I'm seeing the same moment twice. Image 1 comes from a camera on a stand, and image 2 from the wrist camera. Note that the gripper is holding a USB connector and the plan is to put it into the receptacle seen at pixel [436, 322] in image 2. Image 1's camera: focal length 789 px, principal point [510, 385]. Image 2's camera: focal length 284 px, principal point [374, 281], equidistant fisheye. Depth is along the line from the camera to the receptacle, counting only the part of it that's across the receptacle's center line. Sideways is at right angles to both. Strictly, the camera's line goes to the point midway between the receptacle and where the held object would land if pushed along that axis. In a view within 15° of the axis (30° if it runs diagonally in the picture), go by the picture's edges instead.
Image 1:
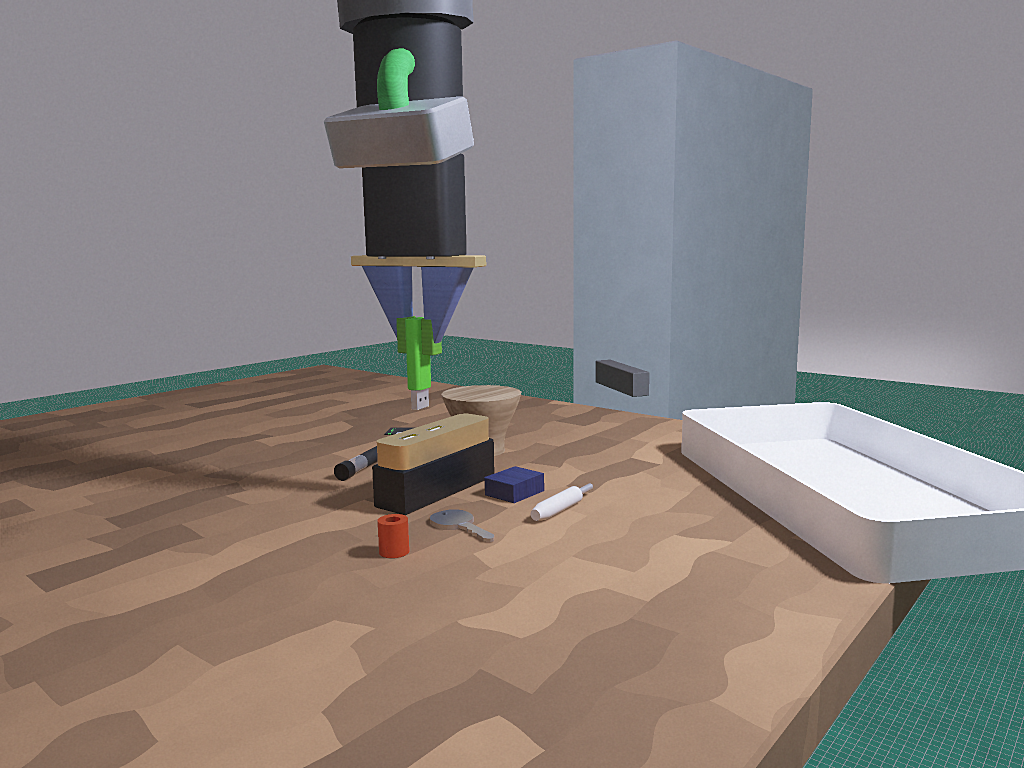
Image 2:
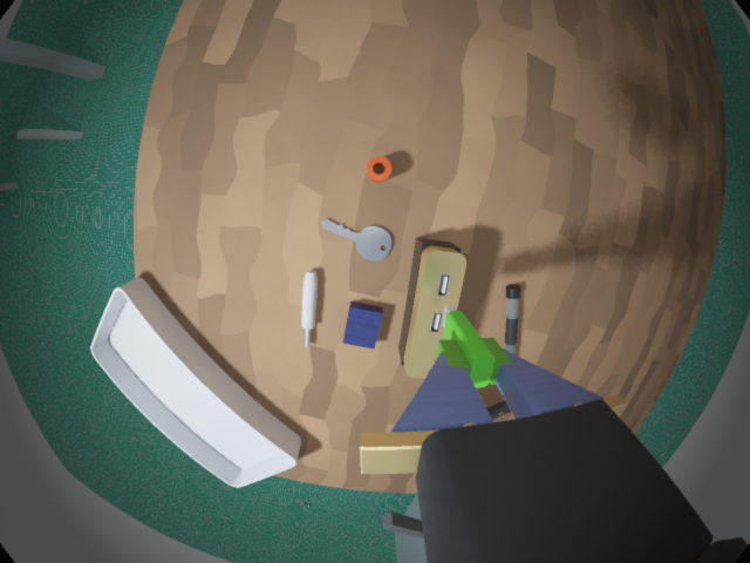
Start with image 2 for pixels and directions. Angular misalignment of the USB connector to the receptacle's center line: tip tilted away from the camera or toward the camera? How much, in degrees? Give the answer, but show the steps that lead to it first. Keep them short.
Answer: If it were straight, the USB connector would be seen about 28° from end-on
It's seen about 28° from end-on
Its tail end leans 28 - 28 = 0°
Final answer: 0°
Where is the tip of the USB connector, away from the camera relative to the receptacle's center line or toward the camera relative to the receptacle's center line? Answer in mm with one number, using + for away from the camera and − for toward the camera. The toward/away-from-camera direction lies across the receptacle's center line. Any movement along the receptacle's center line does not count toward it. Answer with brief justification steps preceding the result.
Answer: Image 2: tip at [447, 314], receptacle at [436, 322]
Image 1: tip at [420, 407], receptacle at [435, 428]
Let g be the gap along the axis, d the offset away from image 2's camera, and s the offset to the right in image 2
s ≈ 7.8 mm
In image 2 it looks -1.3 mm out along the axis: 0.48 g + 0.88 d - 0.04 s = -1.3
In image 1 it looks 12.5 mm out along the axis: 0.97 g + 0.25 d + 0.02 s = 12.5
Solving: g = 15.1 mm, d = -9.4 mm
Final answer: -9.4
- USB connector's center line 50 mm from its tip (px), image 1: [417, 324]
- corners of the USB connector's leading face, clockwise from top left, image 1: [411, 409], [423, 405], [429, 406], [417, 410]
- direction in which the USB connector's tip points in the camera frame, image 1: [0.02, 0.98, 0.20]
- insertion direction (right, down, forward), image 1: [0.02, 0.98, 0.20]
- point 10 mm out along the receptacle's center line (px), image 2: [440, 330]
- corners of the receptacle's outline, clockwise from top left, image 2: [434, 312], [442, 313], [438, 332], [430, 331]
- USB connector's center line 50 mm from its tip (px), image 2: [478, 366]
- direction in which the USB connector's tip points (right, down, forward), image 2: [-0.01, -0.30, 0.95]
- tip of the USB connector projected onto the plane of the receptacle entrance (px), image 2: [441, 303]
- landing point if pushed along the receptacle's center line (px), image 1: [421, 432]
